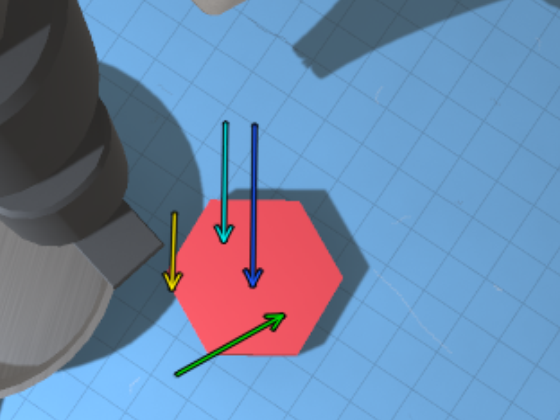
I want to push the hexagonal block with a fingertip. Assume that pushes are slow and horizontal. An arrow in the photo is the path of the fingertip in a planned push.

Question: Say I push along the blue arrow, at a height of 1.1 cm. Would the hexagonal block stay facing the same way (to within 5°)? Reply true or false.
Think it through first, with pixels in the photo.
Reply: The push goes from (254, 125) to (252, 285).
In the photo, it goes mostly down.
The center of mass is at (253, 278).
The push's line passes through the center of mass.
Pushing down, through the center of mass, slides it with almost no turn.
Answer: true
